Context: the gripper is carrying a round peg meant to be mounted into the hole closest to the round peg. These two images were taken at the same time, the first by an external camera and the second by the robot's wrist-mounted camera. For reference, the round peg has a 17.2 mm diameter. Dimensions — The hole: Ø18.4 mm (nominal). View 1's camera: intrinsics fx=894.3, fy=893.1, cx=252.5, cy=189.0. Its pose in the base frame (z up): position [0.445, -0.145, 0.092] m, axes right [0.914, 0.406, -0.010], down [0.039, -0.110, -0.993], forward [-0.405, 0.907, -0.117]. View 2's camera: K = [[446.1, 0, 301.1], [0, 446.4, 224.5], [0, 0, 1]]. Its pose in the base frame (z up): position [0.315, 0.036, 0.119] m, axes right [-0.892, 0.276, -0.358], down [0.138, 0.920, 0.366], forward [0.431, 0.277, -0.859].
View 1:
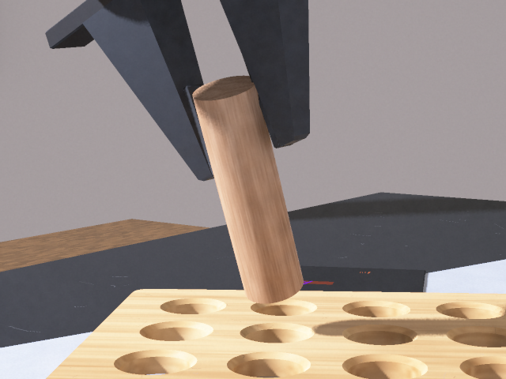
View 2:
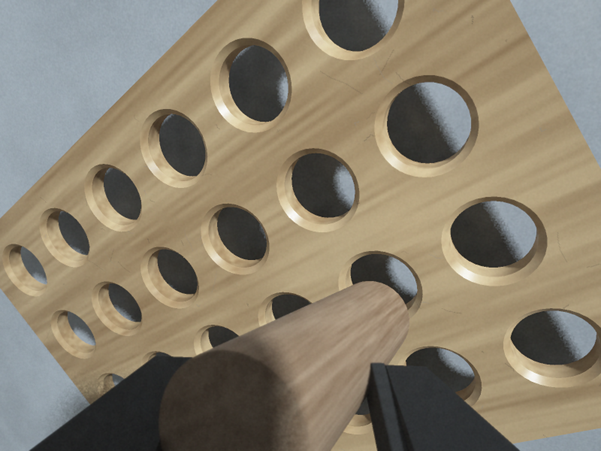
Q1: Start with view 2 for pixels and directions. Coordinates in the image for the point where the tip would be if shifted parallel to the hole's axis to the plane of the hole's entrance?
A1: (382, 290)
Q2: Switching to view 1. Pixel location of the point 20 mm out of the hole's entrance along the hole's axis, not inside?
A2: (276, 264)
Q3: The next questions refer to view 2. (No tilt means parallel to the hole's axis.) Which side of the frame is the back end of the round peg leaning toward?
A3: Left
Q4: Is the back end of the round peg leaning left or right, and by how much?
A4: Left, 8°
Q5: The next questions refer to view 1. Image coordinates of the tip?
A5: (274, 286)
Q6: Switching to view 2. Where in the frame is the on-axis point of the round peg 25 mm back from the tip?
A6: (338, 346)
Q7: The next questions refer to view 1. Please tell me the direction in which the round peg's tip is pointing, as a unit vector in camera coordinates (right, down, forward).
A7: [0.22, 0.88, 0.41]
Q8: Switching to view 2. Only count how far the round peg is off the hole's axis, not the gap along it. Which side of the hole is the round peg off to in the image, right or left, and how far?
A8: Right, 0.9 mm
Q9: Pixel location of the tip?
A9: (370, 318)
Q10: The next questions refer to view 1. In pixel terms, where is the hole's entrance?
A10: (277, 332)
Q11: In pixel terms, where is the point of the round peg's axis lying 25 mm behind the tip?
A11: (255, 210)
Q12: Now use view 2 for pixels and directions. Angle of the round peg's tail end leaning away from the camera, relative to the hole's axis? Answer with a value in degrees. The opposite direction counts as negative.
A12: -20
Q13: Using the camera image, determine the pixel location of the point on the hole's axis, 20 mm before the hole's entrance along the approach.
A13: (359, 335)
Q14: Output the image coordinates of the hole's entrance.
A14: (379, 289)
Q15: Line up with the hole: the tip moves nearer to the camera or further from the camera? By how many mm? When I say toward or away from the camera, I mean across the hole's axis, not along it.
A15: further, 0.3 mm
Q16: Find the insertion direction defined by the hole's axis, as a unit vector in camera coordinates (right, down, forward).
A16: [0.36, -0.37, 0.86]
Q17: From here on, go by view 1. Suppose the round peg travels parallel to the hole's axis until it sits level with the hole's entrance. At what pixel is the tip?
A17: (274, 331)
